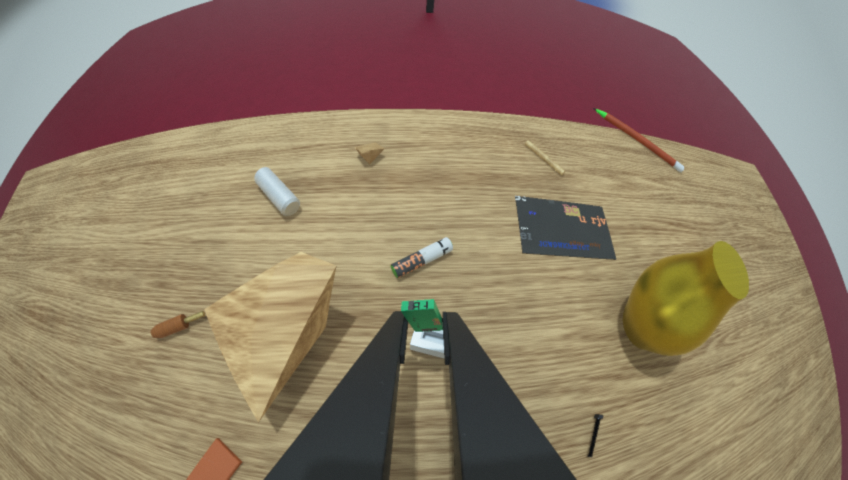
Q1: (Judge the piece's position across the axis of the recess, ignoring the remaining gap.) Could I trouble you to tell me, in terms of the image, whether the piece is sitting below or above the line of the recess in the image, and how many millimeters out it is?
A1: Below, 2.8 mm
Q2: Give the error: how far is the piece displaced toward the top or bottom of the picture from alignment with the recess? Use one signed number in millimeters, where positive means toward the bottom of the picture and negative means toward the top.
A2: +2.8 mm
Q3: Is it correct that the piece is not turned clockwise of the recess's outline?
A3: Yes
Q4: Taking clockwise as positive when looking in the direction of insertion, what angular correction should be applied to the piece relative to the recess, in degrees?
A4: 14°
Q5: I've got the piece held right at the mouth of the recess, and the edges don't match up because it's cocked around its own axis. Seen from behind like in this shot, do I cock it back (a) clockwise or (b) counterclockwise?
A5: a
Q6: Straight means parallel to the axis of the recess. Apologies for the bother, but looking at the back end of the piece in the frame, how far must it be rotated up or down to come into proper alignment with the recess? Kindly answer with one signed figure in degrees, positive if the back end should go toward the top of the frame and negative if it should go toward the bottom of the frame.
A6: -7°
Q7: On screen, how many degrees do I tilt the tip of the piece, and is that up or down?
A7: 7°, up
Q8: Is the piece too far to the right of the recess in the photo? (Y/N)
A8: N
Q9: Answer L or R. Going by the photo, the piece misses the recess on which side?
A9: L
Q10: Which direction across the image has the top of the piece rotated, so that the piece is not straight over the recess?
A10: Left
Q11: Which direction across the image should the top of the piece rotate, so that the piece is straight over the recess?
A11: Right
